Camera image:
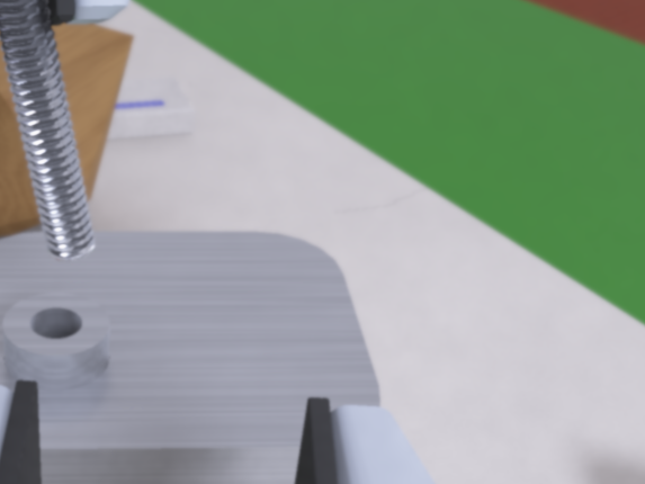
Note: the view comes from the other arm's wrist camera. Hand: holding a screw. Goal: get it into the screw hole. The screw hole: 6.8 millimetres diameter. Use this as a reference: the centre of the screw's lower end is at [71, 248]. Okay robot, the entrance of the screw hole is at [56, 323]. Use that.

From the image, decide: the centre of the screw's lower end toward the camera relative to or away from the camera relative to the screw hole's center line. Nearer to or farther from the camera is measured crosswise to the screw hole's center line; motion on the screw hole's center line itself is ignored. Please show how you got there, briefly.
Lower end at [71, 248], screw hole at [56, 323]
Gap along the axis ≈ 14.2 mm
Pushed straight in, it lands at [72, 342]
Its miss has a component of 19.6 px toward the camera
Scale that way ≈ 4.64 px/mm
Offset = 19.6 / 4.64 = 4.2 mm
Answer: toward
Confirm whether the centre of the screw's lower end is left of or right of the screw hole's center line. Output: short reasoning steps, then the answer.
Lower end at [71, 248], screw hole at [56, 323]
Gap along the axis ≈ 14.2 mm
Pushed straight in, it lands at [72, 342]
Its miss has a component of 16.3 px right
Scale that way ≈ 7.78 px/mm
Offset = 16.3 / 7.78 = 2.1 mm
Answer: right
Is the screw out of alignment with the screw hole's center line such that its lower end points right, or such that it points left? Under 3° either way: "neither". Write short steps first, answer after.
Lower end at [71, 248]
30 mm back along its center line: [21, 9]
If it were straight, that would be at [69, 3]
The difference has a component of 48.3 px left
At about 9.68 px/mm, that's 48.3 / 9.68 = 5.0 mm
Its upper end leans asin(5.0 / 30) = 10° that way, so its lower end points right
Answer: right
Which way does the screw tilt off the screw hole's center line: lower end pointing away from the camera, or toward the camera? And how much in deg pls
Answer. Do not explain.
away, 1°
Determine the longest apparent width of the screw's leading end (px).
48 px
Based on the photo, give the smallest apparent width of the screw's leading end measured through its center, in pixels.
27 px
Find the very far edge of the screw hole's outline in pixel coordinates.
[56, 307]
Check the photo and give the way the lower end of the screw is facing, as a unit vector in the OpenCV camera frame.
[0.13, 0.75, 0.64]
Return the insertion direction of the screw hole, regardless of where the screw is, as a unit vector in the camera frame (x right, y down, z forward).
[-0.03, 0.78, 0.63]
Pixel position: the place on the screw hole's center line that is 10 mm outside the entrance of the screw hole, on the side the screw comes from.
[54, 258]
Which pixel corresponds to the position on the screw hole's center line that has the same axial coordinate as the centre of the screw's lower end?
[54, 229]
